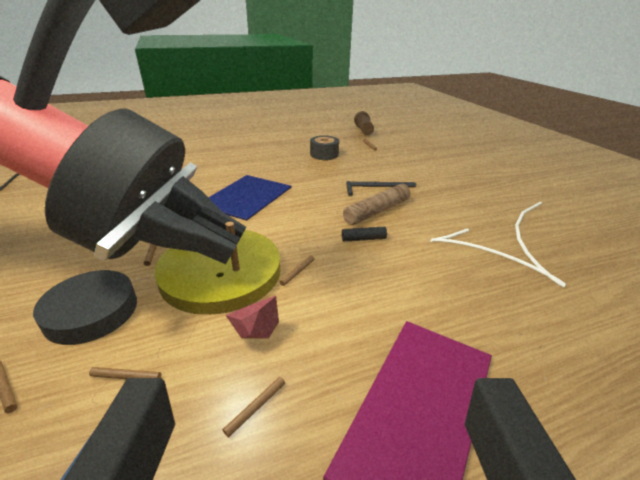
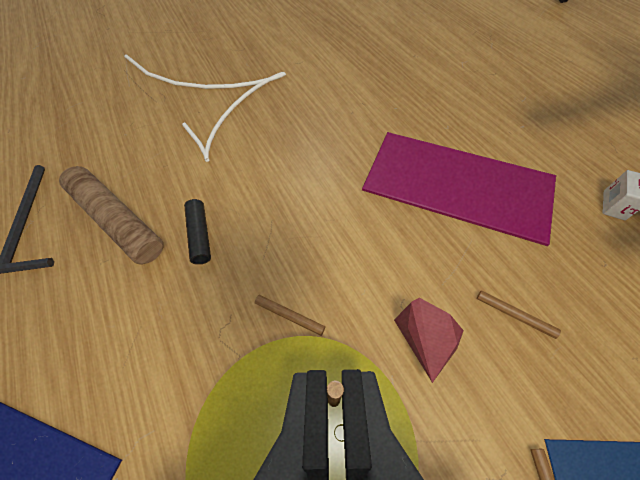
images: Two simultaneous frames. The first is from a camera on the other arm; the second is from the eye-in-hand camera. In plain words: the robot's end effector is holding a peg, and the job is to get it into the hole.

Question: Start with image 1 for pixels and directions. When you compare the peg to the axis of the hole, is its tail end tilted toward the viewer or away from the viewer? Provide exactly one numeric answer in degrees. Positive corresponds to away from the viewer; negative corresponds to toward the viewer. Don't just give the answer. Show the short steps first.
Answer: Tip at x=236, y=269
30 mm back along its center line: x=230, y=230
If it were straight, that would be at x=230, y=230
The difference has a component of 0.2 px toward the viewer
At about 0.86 px/mm, that's 0.2 / 0.86 = 0.2 mm
Its tail end leans asin(0.2 / 30) = 0° that way
=> 0

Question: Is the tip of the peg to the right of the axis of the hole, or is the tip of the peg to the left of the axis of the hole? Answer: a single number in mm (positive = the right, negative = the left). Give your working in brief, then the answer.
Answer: Tip at x=236, y=269, hole at x=219, y=274
Gap along the axis ≈ 3.6 mm
Pushed straight in, it lands at x=236, y=273
Its miss has a component of 17.0 px to the right
Scale that way ≈ 1.58 px/mm
Offset = 17.0 / 1.58 = 10.8 mm
=> 10.8
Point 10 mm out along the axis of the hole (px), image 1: x=217, y=262
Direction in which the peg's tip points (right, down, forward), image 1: [-0.02, 0.83, 0.56]
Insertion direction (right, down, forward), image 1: [-0.02, 0.83, 0.55]
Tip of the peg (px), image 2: x=333, y=400
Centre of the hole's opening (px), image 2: x=341, y=432
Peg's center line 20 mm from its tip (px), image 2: x=334, y=394
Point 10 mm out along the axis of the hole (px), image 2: x=342, y=432
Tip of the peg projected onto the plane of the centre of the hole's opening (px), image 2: x=333, y=401
